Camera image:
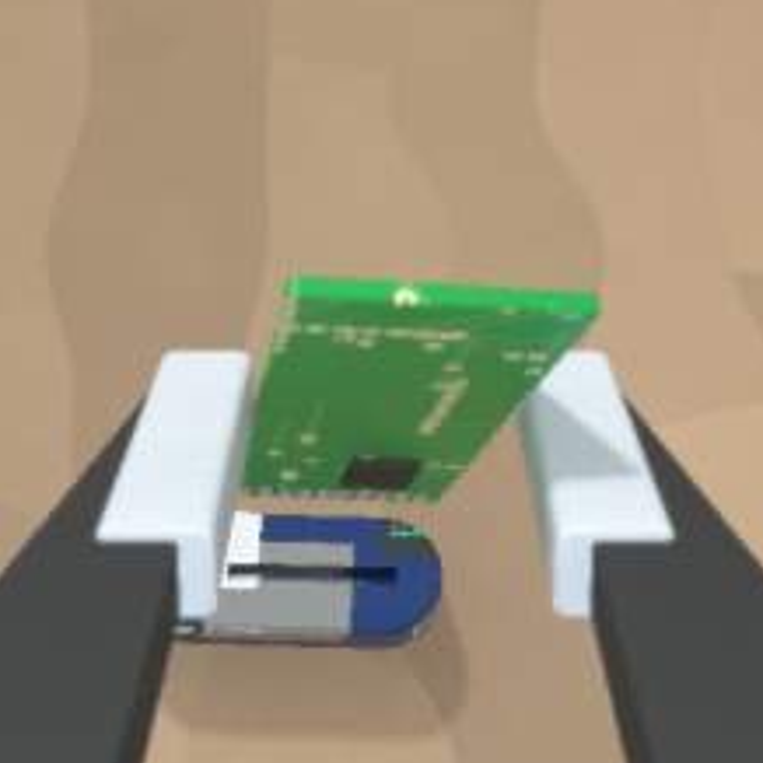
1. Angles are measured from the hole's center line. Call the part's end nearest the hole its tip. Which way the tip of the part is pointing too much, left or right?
It points too much to the left.
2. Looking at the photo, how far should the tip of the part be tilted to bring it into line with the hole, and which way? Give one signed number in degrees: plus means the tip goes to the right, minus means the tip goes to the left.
9°
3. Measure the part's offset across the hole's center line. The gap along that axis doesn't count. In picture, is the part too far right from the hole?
Yes
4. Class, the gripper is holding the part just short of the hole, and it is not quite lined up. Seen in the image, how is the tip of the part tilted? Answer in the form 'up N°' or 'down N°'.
up 4°
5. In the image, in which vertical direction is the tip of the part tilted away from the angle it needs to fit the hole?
Up
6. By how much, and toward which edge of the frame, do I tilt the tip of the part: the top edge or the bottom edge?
4° toward the bottom edge
